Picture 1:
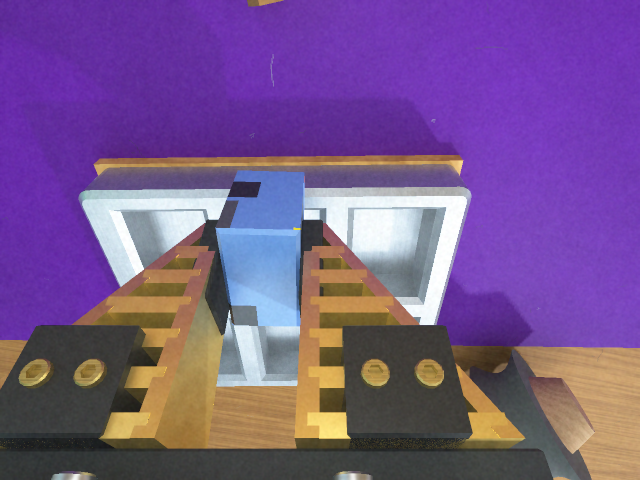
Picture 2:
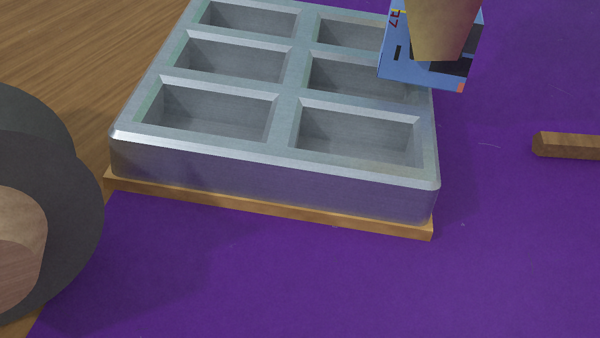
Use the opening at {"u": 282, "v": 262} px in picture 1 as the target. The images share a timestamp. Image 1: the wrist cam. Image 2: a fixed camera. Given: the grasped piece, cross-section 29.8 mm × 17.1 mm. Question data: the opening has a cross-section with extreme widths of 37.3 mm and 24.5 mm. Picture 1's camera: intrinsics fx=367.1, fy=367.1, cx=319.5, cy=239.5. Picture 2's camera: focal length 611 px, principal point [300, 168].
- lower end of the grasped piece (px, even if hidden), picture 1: [274, 217]
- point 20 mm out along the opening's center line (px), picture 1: [276, 308]
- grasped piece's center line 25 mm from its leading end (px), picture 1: [263, 278]
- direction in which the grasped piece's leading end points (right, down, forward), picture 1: [0.00, -0.61, 0.80]
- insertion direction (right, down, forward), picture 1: [0.00, -0.61, 0.80]
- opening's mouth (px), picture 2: [361, 76]
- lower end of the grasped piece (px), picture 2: [418, 74]
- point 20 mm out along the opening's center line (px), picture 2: [371, 25]
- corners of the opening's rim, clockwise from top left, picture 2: [313, 52], [411, 68], [413, 102], [306, 85]
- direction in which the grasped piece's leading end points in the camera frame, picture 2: [-0.11, 0.77, 0.62]
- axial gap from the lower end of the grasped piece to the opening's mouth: 3.9 mm
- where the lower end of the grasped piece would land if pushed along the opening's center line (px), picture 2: [416, 84]
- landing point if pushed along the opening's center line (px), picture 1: [275, 210]
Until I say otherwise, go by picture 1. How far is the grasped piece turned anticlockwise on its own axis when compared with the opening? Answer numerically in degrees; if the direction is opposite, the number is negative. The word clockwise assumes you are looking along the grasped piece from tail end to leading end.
-2
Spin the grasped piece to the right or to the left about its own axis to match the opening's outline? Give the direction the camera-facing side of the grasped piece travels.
left
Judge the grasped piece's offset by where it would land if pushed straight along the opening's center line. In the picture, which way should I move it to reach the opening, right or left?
right
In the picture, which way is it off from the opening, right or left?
left
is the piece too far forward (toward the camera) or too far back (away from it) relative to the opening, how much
too far forward, 19.4 mm
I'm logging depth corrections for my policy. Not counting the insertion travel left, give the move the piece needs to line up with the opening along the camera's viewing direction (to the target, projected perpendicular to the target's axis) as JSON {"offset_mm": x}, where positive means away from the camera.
{"offset_mm": 19.4}
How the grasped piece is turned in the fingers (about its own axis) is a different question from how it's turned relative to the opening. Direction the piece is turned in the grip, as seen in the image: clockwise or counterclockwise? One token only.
clockwise
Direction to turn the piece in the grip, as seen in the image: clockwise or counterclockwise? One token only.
counterclockwise
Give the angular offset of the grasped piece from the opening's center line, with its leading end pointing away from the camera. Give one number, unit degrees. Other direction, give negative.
0
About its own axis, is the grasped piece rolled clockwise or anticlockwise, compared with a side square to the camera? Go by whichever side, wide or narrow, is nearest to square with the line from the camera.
anticlockwise
